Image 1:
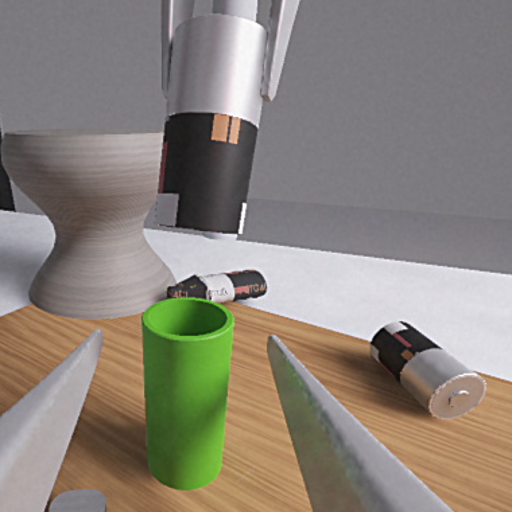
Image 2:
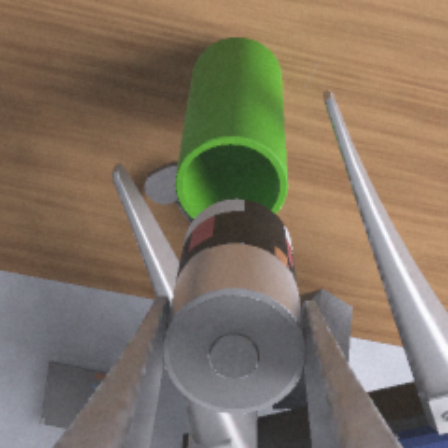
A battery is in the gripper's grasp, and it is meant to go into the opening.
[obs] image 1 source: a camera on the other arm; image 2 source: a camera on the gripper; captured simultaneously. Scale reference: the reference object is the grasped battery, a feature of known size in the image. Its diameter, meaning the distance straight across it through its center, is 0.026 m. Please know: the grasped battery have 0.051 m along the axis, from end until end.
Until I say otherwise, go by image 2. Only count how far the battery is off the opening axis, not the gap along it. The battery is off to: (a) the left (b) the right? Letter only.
b
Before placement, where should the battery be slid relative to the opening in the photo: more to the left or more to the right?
It should be slid more to the left.
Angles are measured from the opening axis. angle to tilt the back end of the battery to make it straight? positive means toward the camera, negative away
-15.3°
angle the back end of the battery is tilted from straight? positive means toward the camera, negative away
+15.3°
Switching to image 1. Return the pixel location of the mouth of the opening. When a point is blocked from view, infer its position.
[187, 316]
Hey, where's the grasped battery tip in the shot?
[197, 230]
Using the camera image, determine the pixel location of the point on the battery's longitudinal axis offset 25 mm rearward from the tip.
[209, 139]
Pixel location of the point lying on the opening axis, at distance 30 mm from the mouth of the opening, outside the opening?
[189, 226]
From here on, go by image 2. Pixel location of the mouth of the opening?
[231, 187]
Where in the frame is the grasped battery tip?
[237, 250]
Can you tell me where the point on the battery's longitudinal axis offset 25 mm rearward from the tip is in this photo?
[235, 294]
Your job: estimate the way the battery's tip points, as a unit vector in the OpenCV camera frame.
[0.05, -0.41, 0.91]
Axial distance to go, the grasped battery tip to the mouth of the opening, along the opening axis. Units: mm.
29.1 mm
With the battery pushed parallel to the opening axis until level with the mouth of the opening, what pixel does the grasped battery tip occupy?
[239, 185]
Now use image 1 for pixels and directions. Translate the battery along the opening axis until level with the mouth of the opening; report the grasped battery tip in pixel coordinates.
[194, 316]
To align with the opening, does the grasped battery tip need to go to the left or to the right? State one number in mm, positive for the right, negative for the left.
-2.5
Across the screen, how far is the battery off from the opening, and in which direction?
2.5 mm to the right
